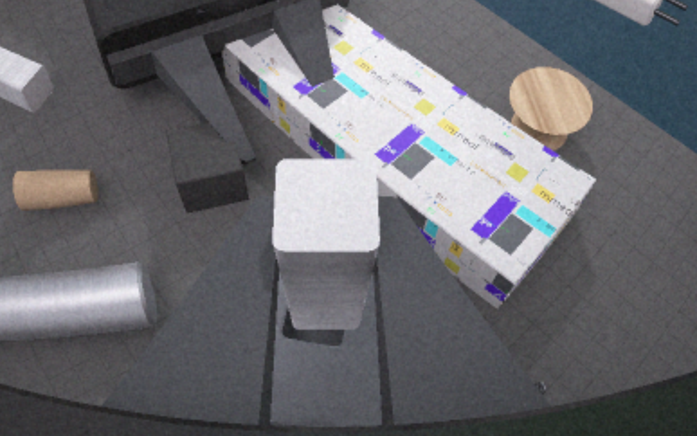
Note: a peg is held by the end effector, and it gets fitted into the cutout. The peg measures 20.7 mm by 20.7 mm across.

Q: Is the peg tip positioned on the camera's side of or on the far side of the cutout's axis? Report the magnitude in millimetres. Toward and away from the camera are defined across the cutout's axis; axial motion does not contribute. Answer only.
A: 4.6 mm to the camera's side
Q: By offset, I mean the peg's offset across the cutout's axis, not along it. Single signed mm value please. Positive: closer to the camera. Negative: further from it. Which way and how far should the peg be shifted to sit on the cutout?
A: -4.6
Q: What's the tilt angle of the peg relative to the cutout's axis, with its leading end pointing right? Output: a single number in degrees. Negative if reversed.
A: 0
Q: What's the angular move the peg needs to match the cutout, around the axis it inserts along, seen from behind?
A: 10 degrees clockwise
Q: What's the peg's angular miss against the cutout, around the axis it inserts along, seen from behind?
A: 10 degrees counterclockwise
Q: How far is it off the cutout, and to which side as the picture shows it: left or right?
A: 3.3 mm to the right
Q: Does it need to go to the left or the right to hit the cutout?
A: left
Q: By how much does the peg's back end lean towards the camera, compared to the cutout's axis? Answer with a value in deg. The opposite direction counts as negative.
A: 5
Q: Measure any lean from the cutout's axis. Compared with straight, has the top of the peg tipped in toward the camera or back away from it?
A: It has tipped 5 degrees in toward the camera.
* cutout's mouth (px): (316, 315)
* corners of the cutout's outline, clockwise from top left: (293, 283), (351, 293), (341, 346), (280, 336)
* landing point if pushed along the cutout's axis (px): (325, 326)
